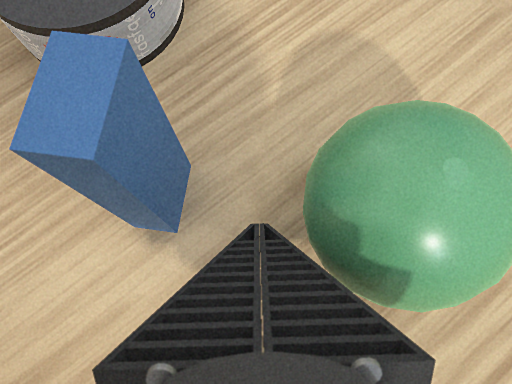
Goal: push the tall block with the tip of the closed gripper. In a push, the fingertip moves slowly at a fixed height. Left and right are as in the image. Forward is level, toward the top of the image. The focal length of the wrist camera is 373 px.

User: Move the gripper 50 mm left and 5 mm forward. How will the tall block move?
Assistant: It slides, and turns clockwise by about 50° (seen from above).
